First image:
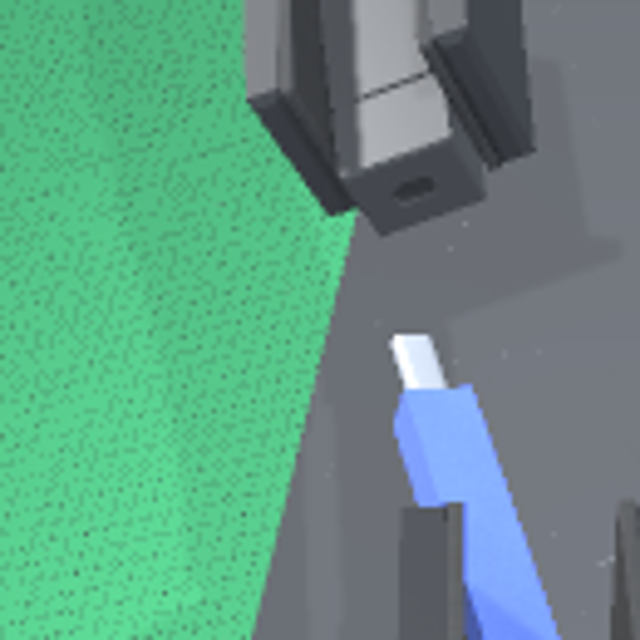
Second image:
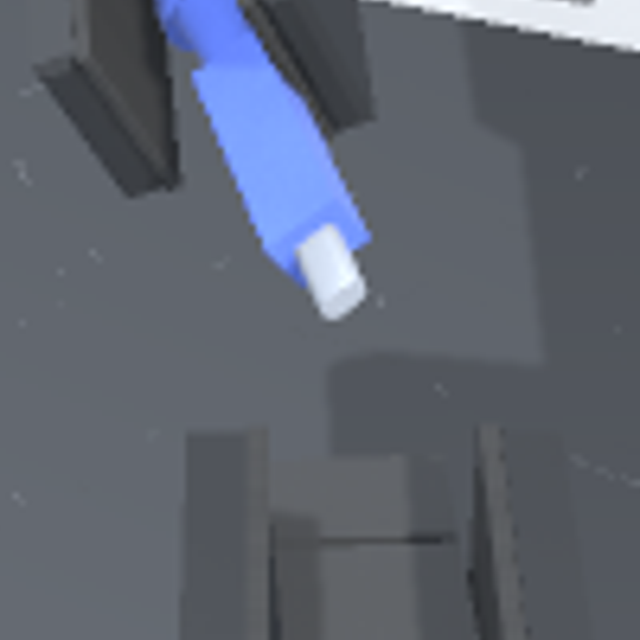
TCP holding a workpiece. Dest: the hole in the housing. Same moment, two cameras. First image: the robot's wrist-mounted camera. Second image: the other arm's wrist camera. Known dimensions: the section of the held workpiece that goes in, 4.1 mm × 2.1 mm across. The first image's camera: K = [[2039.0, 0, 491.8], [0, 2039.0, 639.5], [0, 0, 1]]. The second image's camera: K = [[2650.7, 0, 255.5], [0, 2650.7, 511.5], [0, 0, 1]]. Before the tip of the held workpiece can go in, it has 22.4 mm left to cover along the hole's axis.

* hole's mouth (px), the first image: (414, 190)
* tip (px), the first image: (410, 341)
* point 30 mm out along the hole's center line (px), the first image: (445, 417)
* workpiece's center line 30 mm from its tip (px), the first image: (489, 580)
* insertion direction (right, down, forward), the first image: [-0.12, -0.86, 0.50]
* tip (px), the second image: (343, 300)
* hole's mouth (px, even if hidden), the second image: (351, 514)
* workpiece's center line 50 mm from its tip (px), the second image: (215, 16)
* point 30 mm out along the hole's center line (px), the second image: (318, 289)
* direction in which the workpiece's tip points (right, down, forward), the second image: [0.21, 0.59, -0.78]
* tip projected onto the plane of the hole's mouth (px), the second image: (370, 471)
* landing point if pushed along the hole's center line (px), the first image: (388, 173)
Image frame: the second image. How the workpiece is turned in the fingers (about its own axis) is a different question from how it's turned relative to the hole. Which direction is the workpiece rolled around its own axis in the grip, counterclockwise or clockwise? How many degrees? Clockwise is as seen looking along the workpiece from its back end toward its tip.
Unclear from this view: probably between 29° clockwise and 4° counterclockwise. I'd look again from closer, or from another side.
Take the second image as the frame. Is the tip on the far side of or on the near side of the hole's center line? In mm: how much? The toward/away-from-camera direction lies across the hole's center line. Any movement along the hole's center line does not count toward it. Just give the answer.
near side, 3.5 mm
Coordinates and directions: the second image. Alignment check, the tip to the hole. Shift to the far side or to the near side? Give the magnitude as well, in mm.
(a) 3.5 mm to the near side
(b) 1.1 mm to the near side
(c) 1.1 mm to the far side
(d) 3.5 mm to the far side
d
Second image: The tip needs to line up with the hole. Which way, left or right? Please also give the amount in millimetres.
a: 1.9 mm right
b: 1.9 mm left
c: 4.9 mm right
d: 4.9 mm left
b
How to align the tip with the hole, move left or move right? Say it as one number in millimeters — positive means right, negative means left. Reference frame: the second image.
-1.9
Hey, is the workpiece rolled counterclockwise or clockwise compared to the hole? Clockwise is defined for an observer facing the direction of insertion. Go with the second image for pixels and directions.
clockwise
